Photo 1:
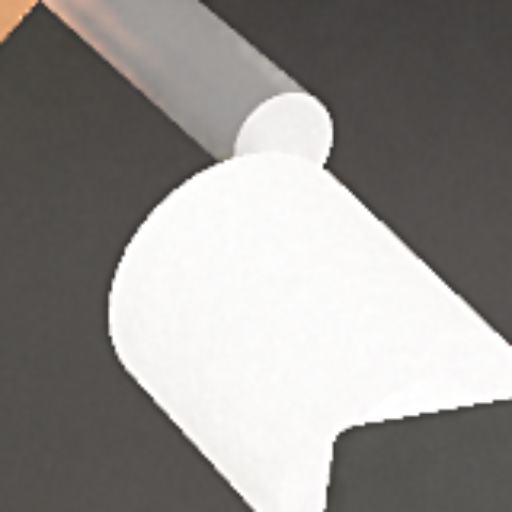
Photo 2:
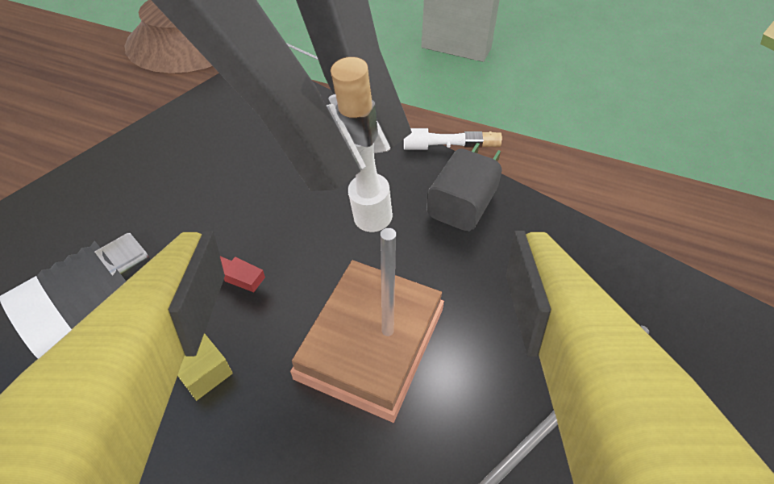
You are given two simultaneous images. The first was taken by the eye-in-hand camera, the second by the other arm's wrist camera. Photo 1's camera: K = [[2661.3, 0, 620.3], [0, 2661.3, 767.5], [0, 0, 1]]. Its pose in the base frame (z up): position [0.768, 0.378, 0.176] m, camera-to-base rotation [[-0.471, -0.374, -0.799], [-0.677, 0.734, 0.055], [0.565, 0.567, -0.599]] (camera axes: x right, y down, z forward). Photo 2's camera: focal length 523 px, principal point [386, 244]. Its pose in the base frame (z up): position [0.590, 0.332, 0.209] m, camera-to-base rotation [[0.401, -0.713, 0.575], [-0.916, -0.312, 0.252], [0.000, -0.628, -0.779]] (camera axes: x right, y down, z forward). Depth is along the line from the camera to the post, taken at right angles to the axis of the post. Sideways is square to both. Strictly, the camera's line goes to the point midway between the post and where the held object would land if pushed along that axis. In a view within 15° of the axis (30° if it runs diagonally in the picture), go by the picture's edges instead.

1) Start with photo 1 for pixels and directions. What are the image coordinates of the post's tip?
[283, 145]
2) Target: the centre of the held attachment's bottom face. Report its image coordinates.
[230, 273]
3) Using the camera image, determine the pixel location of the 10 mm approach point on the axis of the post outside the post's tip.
[398, 245]
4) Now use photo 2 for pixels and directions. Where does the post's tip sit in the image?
[388, 233]
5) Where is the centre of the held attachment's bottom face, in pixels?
[373, 216]
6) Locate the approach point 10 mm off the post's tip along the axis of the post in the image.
[388, 213]
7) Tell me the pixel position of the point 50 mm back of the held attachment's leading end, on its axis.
[353, 93]
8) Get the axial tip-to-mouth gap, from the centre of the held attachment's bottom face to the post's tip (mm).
4.6 mm
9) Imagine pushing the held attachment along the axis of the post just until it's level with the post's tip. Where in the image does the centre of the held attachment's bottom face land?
[373, 225]
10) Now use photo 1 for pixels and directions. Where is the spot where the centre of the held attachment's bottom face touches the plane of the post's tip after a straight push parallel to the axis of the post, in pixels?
[181, 227]
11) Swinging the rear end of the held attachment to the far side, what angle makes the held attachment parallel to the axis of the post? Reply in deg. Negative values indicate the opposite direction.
-7
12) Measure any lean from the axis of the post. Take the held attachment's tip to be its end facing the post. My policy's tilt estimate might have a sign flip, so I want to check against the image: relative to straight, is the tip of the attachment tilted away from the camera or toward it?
The tip is tilted toward the camera.
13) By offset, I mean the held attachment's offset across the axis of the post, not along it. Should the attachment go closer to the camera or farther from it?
Farther
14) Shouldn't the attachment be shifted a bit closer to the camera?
No
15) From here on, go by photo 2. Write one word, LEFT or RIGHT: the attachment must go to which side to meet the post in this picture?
RIGHT
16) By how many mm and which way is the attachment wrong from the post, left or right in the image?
4.8 mm left
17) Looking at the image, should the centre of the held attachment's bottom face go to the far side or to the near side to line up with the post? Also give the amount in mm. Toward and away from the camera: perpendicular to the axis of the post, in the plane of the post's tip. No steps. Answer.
near side, 3.5 mm
